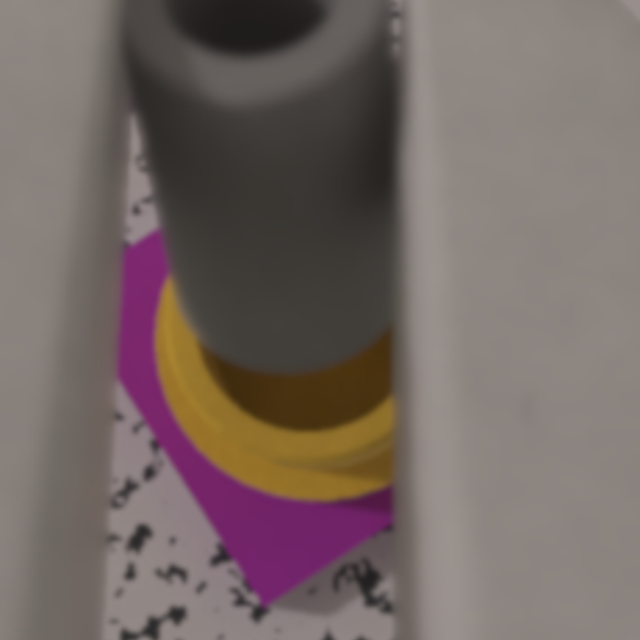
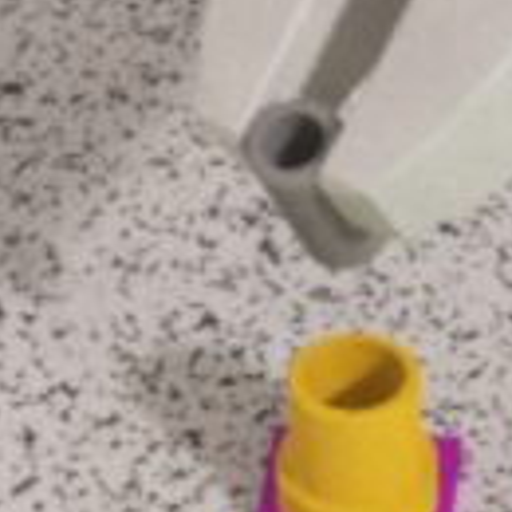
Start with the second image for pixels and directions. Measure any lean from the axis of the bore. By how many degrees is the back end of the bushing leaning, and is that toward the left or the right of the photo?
15.5°, toward the left.

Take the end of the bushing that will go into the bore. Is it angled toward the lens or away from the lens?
Away from the lens

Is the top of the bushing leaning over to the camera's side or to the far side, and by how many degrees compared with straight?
To the camera's side, 22.8 degrees.
